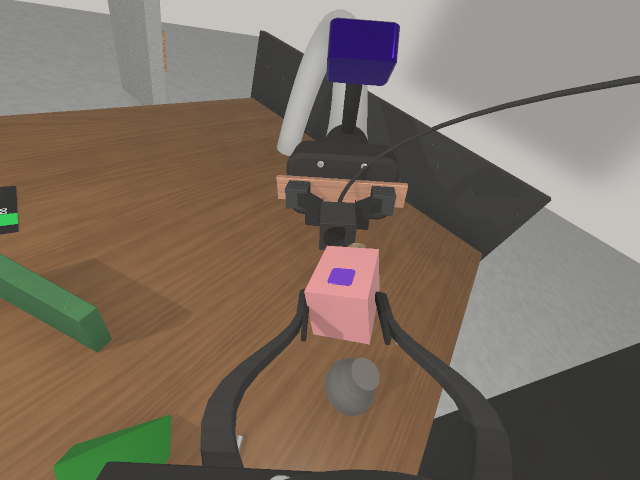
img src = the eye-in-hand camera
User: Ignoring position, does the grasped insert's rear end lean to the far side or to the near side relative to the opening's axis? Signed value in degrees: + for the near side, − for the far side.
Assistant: +9

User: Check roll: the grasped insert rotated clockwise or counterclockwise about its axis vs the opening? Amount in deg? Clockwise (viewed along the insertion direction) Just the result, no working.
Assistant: 10 degrees counterclockwise

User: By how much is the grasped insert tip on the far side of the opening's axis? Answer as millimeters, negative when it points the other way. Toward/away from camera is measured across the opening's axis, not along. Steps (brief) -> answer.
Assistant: Leading end at [358, 253], opening at [337, 238]
Gap along the axis ≈ 12.1 mm
Pushed straight in, it lands at [357, 240]
Its miss has a component of 3.3 px to the far side
Scale that way ≈ 1.17 px/mm
Offset = 3.3 / 1.17 = 2.8 mm
Final answer: +2.8

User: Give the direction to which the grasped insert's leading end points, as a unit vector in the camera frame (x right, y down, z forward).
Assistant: [0.30, -0.54, 0.79]

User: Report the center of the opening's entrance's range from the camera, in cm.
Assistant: 17.0 cm

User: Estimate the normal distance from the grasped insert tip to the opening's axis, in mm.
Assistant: 12.8
